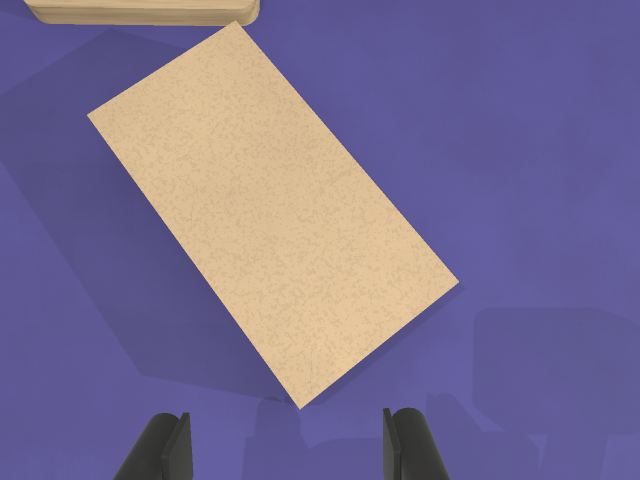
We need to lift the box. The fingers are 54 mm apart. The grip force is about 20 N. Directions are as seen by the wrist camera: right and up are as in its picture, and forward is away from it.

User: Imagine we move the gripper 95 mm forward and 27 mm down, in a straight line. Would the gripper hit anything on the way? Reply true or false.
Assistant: true

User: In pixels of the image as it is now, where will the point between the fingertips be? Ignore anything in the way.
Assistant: [300, 421]

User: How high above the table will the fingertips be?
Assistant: -3 mm
